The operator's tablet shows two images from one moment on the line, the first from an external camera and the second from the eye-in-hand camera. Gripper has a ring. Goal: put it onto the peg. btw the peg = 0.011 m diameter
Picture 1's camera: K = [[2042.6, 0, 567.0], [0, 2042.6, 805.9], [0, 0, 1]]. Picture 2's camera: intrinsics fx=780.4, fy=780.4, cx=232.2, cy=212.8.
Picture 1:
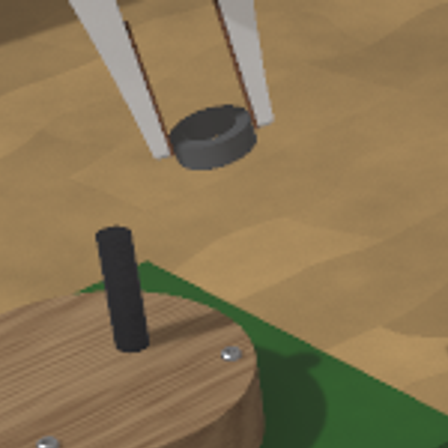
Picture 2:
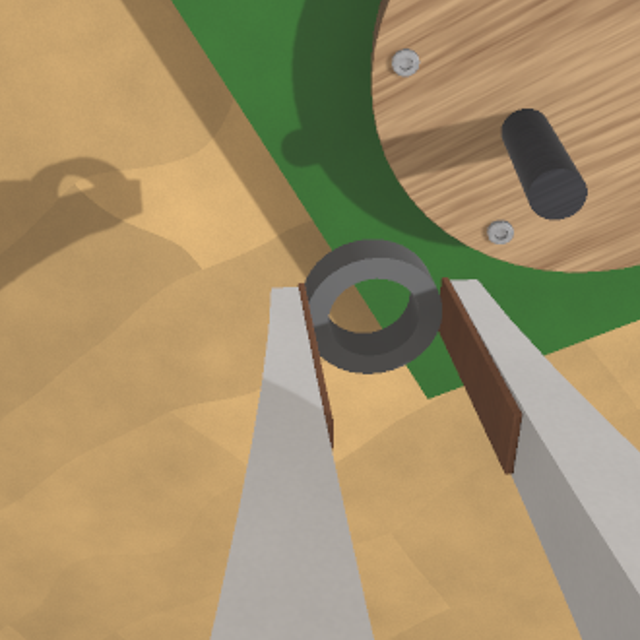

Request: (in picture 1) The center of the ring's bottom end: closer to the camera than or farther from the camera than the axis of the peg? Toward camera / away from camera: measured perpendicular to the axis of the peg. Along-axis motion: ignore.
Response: Farther
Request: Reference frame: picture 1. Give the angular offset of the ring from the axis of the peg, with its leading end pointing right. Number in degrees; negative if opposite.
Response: +11
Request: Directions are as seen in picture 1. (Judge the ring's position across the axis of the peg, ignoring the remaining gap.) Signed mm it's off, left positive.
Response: -35.0 mm
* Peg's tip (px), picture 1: (113, 234)
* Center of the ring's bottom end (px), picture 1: (217, 149)
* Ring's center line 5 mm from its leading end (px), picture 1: (212, 134)
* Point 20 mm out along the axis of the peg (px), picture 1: (103, 172)
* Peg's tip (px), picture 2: (557, 194)
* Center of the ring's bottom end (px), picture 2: (366, 296)
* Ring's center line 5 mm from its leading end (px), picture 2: (371, 310)
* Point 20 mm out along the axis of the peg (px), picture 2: (581, 242)
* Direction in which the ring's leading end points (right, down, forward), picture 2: [-0.03, -0.43, 0.90]
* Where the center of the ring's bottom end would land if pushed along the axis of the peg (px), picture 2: (367, 259)
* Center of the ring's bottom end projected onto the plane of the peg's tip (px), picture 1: (223, 195)
